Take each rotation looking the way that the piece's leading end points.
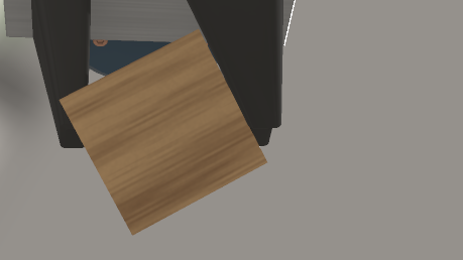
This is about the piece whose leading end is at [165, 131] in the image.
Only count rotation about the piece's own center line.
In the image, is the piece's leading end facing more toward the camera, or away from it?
Toward

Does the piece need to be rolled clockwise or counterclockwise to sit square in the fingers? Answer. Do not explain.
Counterclockwise
